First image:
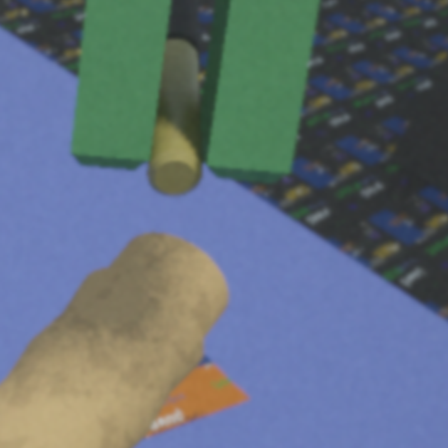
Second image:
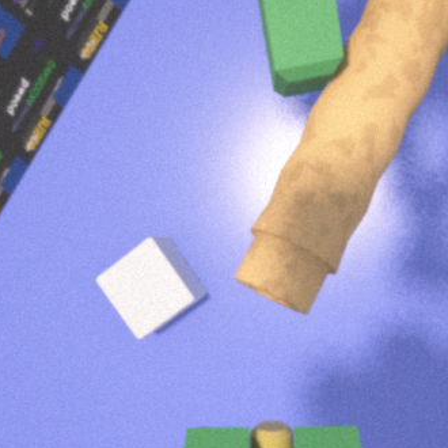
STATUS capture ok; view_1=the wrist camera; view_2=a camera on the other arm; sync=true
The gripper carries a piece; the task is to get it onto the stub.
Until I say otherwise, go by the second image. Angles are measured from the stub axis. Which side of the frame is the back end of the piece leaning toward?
Right
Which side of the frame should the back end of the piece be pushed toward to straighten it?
Left
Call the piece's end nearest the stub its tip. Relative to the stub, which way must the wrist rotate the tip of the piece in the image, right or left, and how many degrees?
Right, 27 degrees
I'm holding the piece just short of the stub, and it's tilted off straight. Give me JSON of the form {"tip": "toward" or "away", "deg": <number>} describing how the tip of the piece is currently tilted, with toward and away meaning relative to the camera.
{"tip": "toward", "deg": 12}
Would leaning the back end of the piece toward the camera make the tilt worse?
No
